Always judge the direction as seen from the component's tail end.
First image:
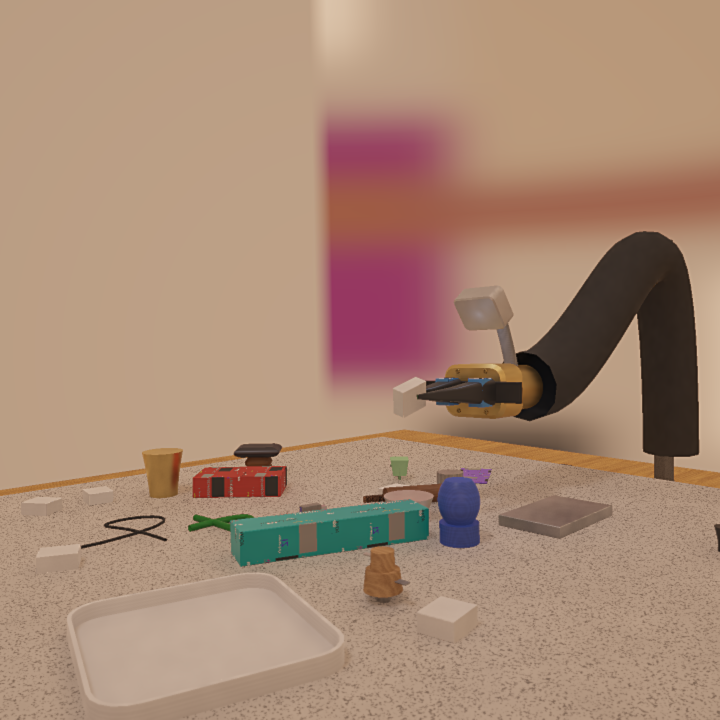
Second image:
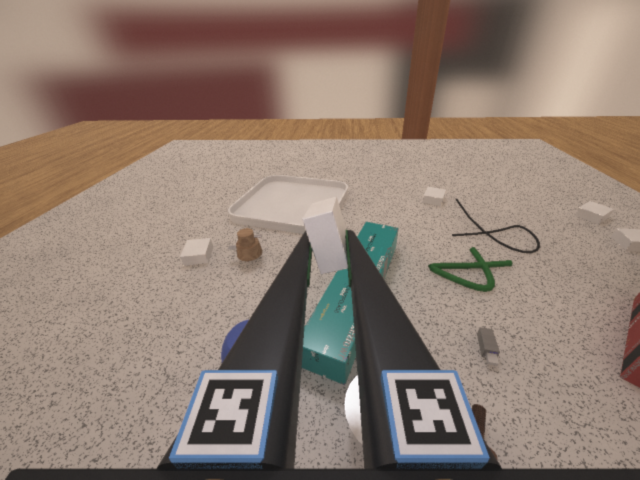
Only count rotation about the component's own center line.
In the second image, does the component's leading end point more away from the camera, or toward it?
Away
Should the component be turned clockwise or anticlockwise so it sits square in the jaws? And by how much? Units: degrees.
Clockwise, 17 degrees
